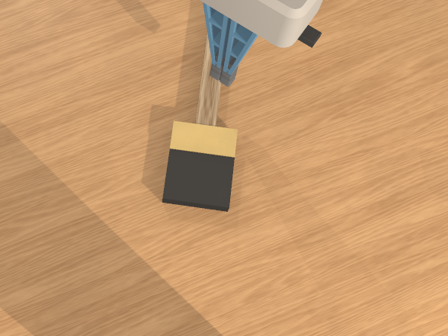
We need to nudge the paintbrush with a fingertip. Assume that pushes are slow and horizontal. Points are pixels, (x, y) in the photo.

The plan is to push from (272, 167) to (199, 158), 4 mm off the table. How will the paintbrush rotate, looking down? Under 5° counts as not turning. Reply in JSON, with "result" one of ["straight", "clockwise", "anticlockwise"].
{"result": "clockwise"}
